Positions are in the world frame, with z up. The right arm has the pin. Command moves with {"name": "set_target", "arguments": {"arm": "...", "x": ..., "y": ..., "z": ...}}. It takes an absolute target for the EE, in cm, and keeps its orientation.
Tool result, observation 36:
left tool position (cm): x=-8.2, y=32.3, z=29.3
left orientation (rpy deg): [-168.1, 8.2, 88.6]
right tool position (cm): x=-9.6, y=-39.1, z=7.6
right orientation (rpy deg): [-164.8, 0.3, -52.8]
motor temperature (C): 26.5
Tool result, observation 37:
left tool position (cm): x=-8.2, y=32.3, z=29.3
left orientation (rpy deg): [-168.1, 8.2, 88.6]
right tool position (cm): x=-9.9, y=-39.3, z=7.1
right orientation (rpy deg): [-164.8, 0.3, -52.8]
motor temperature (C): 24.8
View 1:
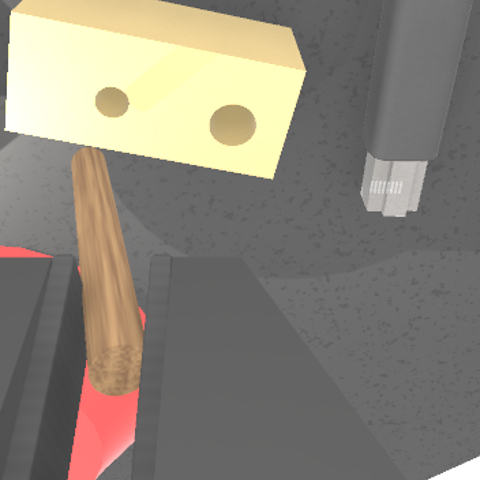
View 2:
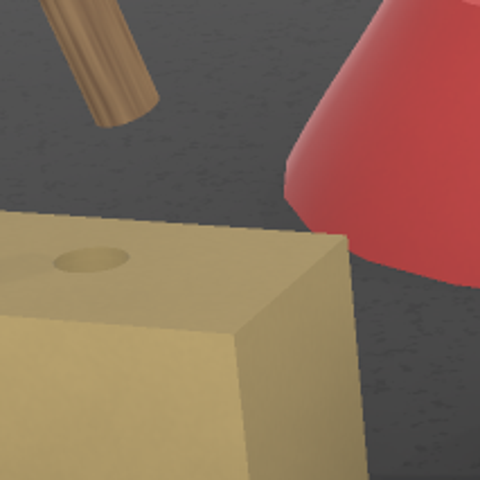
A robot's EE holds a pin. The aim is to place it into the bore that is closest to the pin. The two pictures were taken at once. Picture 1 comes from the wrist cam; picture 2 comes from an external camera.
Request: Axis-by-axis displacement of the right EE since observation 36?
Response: x=-0.3, y=-0.2, z=-0.5

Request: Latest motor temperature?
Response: 24.8 C

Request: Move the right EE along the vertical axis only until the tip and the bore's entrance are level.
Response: {"name": "set_target", "arguments": {"arm": "right", "x": -9.9, "y": -39.3, "z": 6.0}}
